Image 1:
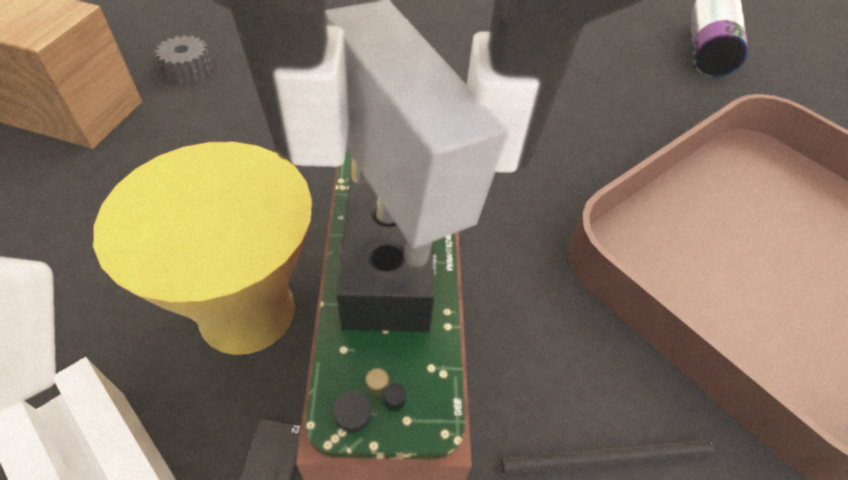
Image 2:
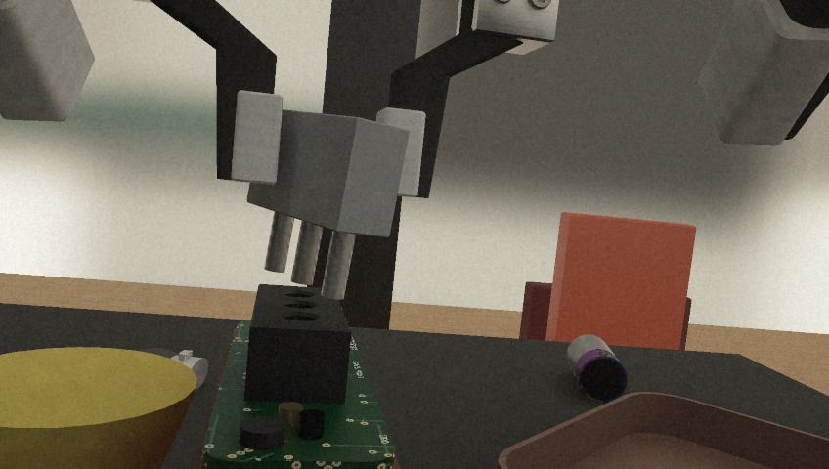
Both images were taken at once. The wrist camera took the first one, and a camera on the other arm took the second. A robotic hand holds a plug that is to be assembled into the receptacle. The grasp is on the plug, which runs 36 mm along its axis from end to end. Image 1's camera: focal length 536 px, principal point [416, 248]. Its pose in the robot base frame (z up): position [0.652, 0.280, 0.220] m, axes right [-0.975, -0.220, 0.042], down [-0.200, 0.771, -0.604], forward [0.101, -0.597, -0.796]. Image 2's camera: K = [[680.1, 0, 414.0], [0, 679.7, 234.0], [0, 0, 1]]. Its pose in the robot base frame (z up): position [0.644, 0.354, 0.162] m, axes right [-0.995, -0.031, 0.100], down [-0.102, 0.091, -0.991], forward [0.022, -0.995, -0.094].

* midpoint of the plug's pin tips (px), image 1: [387, 214]
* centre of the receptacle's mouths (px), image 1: [389, 212]
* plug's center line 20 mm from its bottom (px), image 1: [397, 143]
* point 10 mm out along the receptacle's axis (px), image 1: [389, 181]
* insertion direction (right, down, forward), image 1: [-0.04, 0.60, 0.80]
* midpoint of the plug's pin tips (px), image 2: [301, 282]
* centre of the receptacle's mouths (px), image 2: [299, 304]
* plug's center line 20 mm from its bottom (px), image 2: [318, 192]
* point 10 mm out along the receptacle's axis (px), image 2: [303, 260]
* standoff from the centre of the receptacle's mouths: 6.0 mm
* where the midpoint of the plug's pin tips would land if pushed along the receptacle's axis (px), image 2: [299, 309]
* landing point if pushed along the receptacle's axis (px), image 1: [387, 232]
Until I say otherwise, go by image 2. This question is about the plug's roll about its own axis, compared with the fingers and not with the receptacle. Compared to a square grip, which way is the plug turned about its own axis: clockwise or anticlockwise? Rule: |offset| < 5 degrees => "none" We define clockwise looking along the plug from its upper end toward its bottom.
anticlockwise
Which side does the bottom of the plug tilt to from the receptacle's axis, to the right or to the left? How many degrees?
left, 5 degrees
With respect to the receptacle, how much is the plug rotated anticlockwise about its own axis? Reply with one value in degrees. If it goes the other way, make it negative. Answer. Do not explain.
30
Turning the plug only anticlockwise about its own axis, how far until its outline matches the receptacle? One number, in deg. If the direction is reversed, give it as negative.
-30
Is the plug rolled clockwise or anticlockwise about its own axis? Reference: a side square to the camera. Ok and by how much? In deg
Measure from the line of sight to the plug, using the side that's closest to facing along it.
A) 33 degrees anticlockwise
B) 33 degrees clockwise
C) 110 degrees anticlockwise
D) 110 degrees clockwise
A
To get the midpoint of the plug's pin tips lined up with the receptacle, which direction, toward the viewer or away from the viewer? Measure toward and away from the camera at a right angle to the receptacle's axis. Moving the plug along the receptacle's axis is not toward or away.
away
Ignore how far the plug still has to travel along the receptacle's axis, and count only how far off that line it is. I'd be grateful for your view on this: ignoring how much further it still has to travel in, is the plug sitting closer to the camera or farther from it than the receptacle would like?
closer
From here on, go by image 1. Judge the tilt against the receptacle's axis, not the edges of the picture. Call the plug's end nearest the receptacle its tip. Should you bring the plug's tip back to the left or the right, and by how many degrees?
The right, 5°
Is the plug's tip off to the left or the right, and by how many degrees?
The left, 5°
